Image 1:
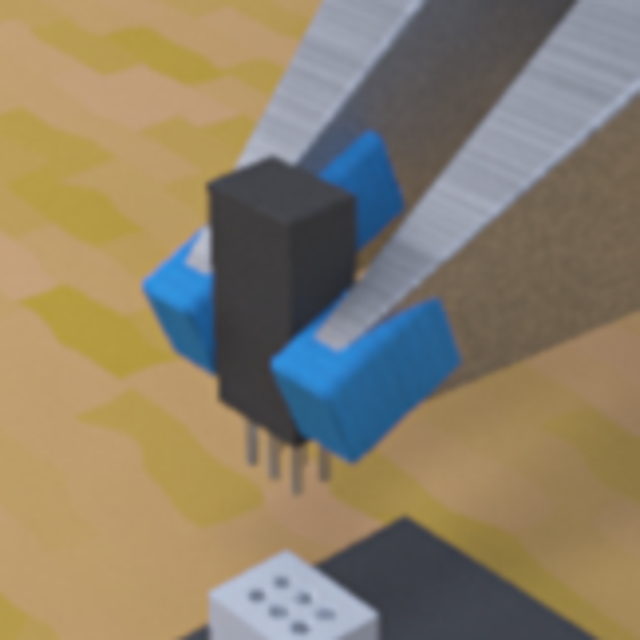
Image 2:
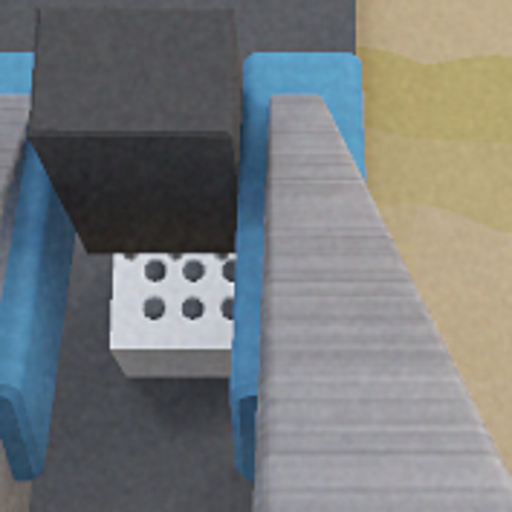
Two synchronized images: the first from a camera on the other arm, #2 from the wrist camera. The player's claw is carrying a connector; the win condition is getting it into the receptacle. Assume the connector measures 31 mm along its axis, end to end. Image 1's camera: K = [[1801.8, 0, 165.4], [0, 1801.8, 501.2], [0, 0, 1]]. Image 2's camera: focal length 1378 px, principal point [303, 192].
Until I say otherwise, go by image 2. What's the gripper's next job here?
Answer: It's lined up and straight, so guide it straight in.
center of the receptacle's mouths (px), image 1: [292, 603]
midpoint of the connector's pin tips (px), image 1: [288, 470]
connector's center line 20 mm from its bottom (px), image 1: [283, 294]
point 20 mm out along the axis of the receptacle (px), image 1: [288, 448]
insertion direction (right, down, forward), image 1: [0.06, 0.80, 0.59]
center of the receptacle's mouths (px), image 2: [192, 289]
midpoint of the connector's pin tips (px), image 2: [176, 231]
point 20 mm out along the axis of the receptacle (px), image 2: [173, 222]
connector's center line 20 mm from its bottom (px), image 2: [151, 139]
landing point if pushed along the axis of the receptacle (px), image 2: [193, 287]
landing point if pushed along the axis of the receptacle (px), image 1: [291, 604]
